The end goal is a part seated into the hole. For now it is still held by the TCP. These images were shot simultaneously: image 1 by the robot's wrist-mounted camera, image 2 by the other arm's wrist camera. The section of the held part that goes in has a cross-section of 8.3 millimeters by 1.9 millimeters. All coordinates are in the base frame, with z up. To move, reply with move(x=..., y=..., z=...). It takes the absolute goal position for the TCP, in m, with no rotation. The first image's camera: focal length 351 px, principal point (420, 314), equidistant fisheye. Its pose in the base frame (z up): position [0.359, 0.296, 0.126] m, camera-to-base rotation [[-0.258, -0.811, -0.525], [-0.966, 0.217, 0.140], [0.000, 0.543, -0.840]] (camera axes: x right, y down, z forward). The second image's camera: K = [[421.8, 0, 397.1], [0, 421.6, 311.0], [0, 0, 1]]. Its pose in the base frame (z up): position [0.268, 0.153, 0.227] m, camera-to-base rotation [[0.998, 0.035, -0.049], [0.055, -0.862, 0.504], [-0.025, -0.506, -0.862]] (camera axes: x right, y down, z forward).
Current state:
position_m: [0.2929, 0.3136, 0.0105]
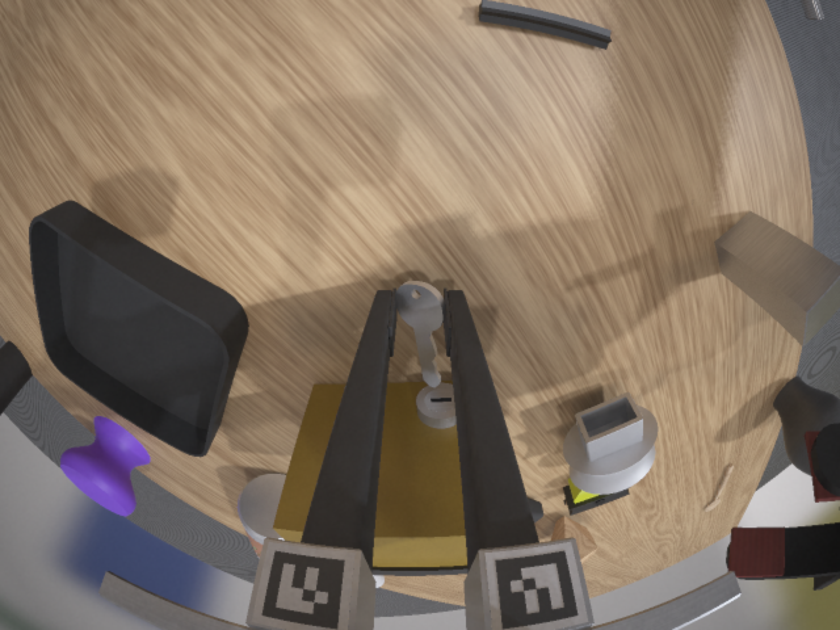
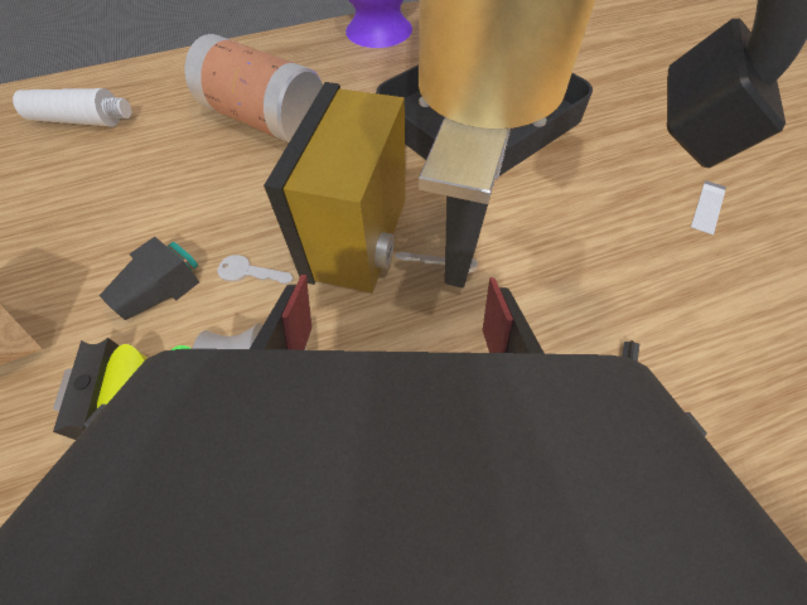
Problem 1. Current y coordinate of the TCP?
0.3136
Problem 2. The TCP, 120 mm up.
move(x=0.2929, y=0.3136, z=0.1305)
